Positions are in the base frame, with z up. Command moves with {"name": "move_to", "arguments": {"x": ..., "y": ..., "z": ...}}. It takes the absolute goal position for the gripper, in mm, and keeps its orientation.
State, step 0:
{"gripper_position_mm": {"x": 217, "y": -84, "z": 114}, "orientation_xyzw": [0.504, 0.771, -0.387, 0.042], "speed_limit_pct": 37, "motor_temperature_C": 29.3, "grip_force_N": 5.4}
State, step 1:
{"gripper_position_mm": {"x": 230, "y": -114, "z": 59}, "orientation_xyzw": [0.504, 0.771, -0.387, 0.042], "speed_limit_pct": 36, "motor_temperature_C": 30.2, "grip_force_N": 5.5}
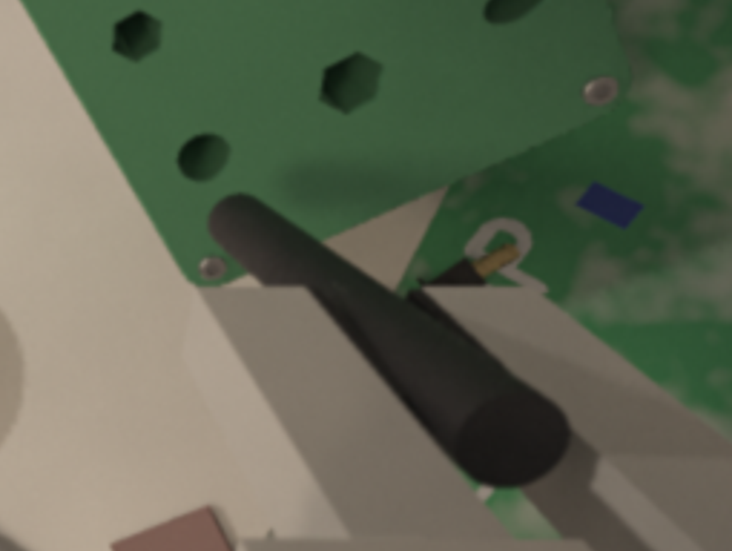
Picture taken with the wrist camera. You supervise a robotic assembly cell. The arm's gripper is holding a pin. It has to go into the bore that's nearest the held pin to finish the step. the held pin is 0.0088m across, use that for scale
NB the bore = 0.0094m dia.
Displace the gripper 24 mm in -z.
{"name": "move_to", "arguments": {"x": 230, "y": -114, "z": 35}}
